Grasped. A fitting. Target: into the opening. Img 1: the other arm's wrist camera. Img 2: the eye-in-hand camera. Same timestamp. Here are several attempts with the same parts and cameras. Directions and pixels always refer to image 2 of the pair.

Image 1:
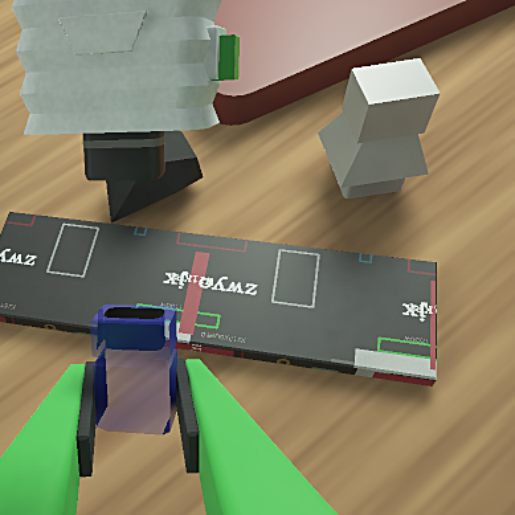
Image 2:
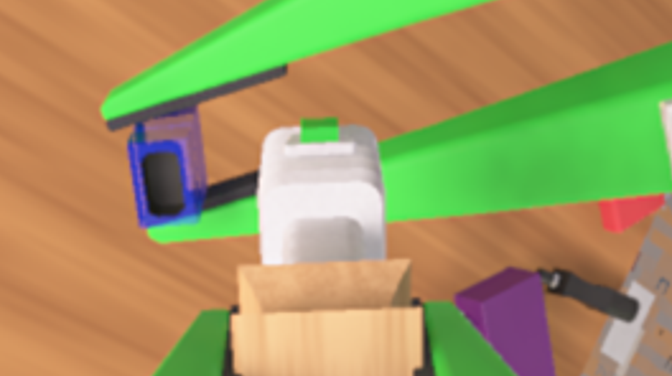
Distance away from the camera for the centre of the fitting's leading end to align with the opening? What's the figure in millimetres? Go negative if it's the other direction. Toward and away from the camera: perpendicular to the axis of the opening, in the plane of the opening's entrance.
11
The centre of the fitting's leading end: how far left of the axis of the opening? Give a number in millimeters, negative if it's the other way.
-24
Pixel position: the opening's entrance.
(162, 184)

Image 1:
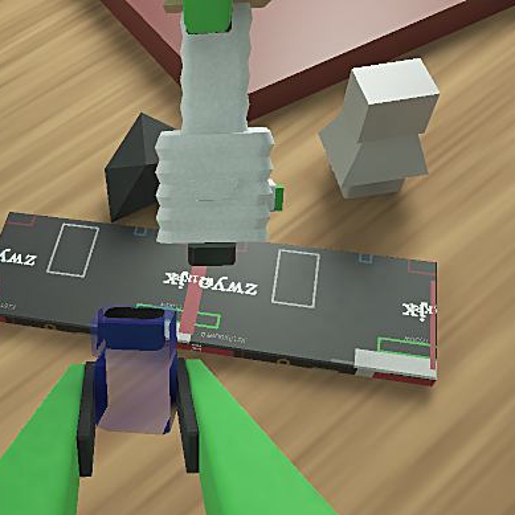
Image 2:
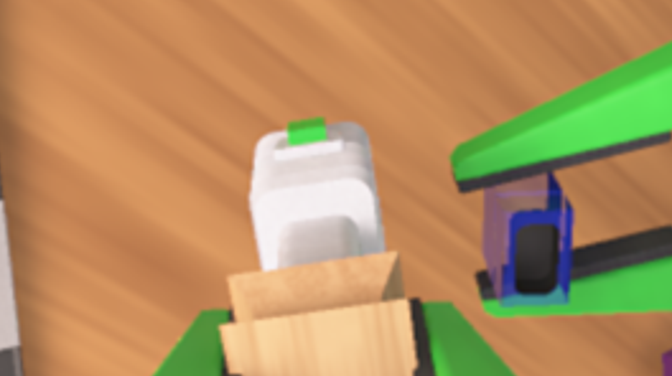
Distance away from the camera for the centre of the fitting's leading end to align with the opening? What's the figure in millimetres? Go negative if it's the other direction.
18
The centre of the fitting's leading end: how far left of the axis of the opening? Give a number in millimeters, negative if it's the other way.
27
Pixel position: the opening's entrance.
(537, 260)

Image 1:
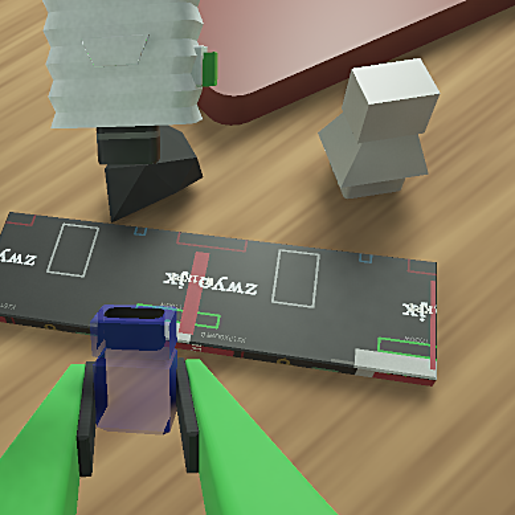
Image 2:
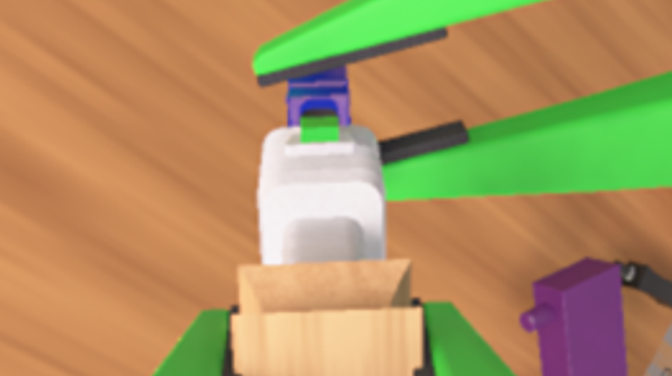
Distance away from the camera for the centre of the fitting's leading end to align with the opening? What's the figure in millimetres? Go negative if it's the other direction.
0
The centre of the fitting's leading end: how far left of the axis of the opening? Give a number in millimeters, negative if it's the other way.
0
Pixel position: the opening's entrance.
(319, 142)

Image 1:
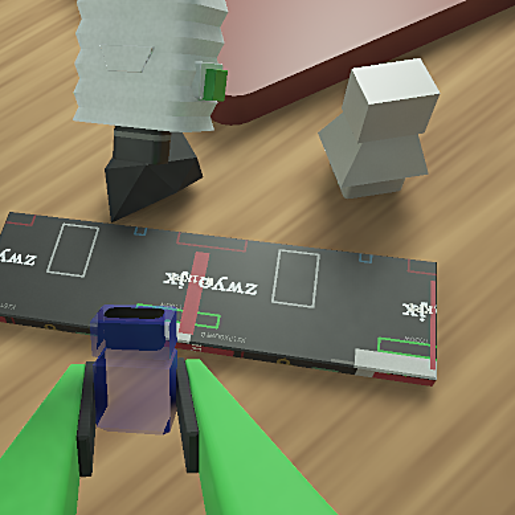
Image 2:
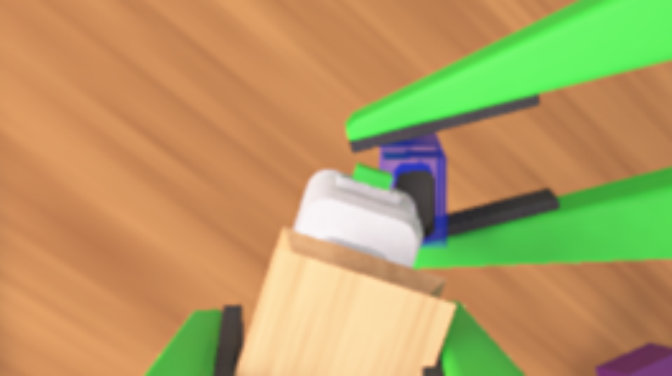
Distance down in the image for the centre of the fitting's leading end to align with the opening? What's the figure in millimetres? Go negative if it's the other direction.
-1
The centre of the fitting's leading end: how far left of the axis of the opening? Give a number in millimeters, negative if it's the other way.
12
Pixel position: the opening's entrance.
(415, 205)
